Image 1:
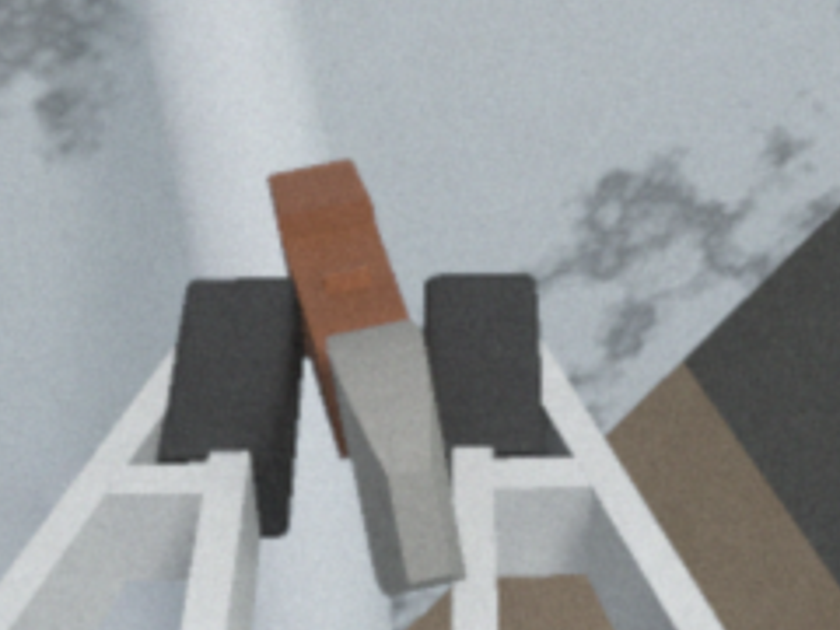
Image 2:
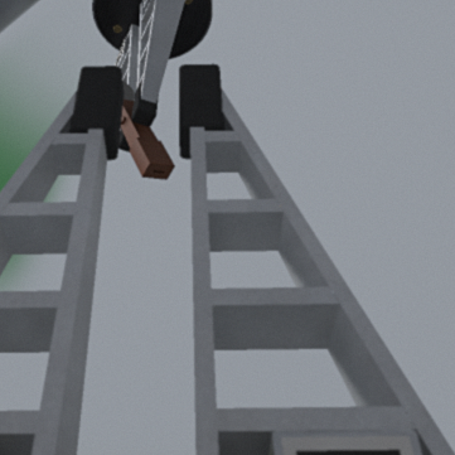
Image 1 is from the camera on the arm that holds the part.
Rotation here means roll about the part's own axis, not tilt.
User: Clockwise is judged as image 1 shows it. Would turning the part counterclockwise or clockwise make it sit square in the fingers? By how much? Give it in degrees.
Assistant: clockwise, 9°
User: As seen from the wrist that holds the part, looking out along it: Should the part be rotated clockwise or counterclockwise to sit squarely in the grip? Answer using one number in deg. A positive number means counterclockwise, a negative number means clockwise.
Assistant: -9
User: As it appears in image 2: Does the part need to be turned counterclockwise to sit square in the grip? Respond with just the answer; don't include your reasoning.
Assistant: yes
